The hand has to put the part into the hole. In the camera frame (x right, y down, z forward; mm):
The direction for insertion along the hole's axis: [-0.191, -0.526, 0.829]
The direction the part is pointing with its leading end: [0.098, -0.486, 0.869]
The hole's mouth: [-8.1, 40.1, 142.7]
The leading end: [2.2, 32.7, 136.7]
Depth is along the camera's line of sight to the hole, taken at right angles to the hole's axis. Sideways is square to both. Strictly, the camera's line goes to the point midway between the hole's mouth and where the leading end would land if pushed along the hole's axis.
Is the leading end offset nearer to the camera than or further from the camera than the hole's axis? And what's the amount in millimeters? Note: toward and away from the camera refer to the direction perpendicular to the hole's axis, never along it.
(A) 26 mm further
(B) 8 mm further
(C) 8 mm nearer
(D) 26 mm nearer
C
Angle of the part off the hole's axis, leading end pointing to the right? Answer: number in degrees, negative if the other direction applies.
16
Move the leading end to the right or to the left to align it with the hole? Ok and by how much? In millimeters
left, 11 mm
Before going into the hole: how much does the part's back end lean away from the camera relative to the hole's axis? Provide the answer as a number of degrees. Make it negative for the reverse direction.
-6
